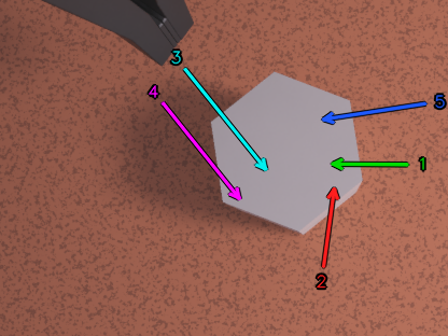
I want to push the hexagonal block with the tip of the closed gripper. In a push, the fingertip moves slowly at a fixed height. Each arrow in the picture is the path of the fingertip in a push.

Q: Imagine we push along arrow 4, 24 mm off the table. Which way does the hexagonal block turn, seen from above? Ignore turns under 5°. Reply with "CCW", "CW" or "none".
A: CCW
